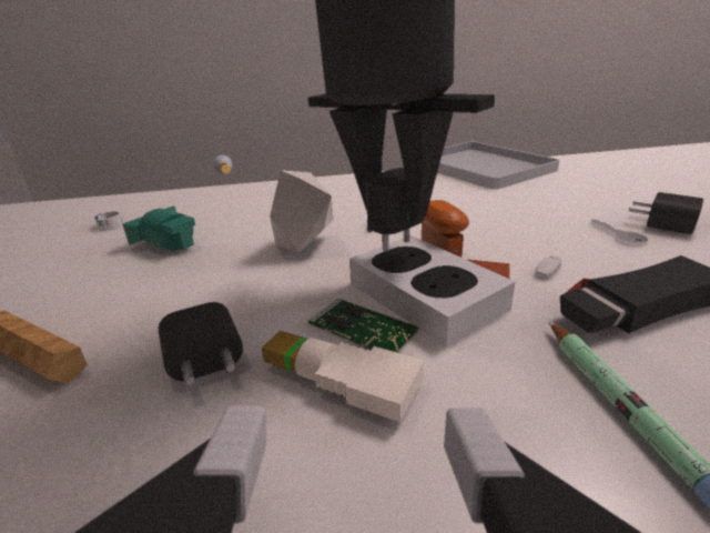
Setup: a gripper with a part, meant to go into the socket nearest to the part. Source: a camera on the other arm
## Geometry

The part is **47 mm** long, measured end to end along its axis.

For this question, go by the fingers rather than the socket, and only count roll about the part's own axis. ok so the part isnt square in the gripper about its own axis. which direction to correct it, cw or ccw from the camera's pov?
ccw
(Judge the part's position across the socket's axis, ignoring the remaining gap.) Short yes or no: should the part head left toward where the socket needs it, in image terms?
No
